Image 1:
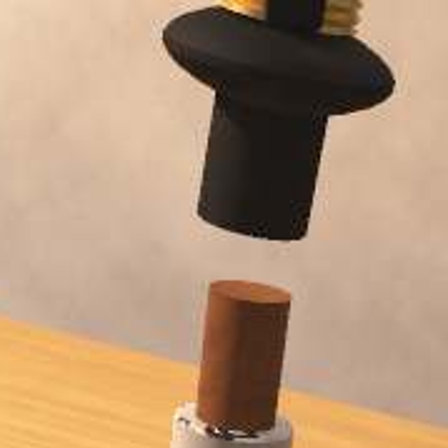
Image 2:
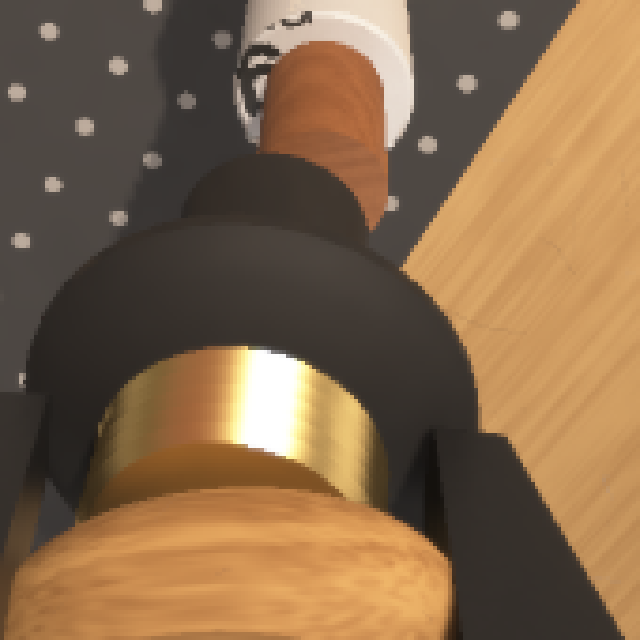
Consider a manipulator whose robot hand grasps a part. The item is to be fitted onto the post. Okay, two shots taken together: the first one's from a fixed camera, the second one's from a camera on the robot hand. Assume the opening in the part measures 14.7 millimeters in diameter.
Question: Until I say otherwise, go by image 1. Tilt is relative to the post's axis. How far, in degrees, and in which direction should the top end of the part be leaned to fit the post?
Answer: 3° to the left
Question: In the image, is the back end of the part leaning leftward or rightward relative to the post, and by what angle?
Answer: Rightward, 3°
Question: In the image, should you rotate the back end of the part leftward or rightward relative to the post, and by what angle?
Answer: Leftward, 3°
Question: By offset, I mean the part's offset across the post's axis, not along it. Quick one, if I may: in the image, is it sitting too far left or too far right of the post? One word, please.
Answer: left
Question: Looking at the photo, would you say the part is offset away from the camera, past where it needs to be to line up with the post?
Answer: No
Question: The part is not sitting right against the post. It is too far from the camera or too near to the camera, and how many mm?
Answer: Too near to the camera, by 4.6 mm.
